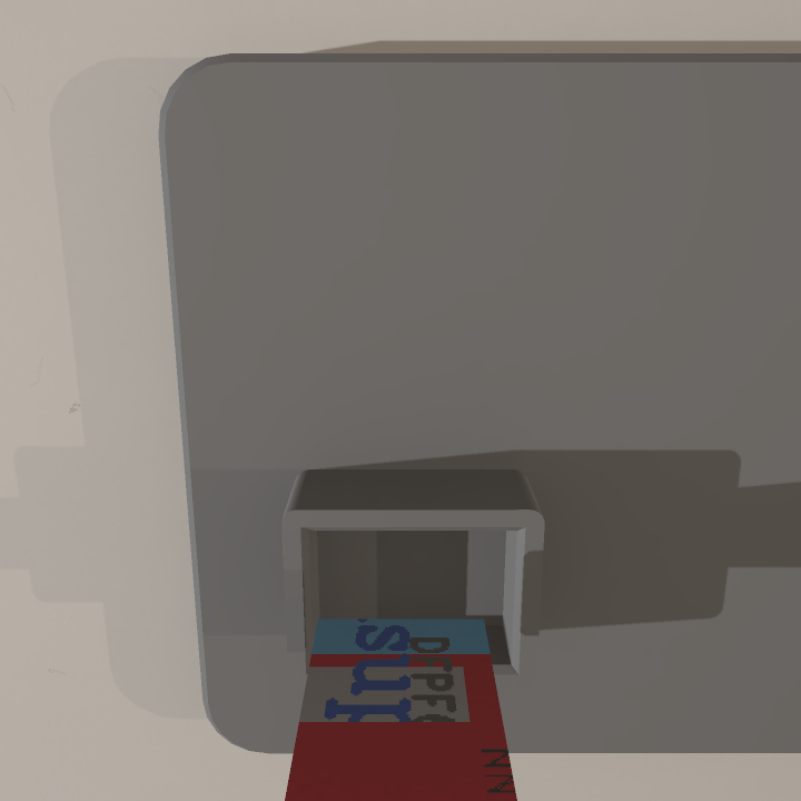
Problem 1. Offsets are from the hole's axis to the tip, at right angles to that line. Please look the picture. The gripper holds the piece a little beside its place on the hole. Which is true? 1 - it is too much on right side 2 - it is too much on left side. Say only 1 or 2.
2

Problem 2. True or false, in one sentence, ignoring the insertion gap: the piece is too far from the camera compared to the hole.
True, it is too far from the camera.
